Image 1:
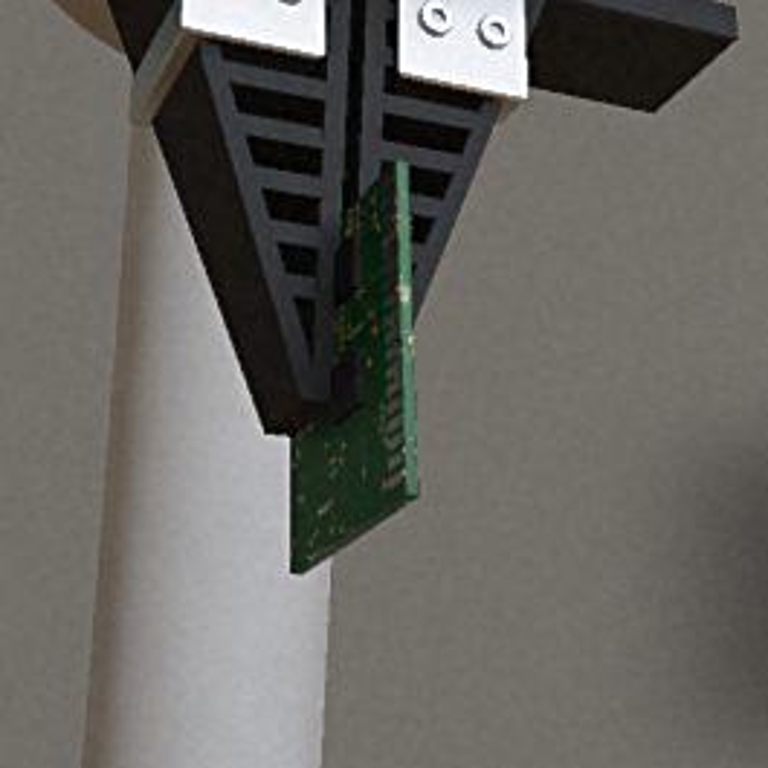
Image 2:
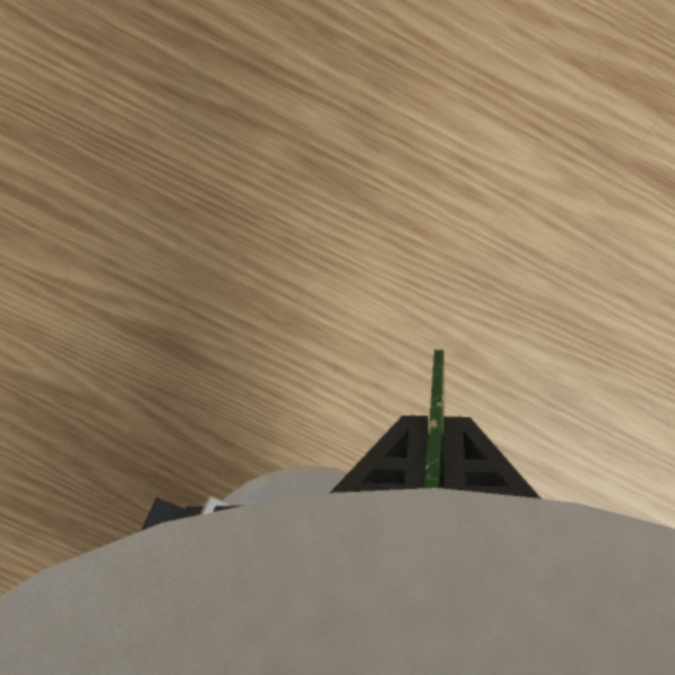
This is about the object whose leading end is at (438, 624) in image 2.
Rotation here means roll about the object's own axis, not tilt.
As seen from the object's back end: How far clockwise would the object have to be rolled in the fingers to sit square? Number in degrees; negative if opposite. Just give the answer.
-1
